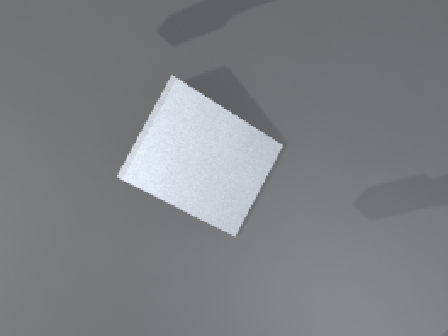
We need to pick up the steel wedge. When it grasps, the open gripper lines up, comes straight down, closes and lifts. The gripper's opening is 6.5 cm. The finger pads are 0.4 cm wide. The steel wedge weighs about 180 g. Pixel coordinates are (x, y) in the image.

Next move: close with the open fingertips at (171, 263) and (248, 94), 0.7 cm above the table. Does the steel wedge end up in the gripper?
Yes.
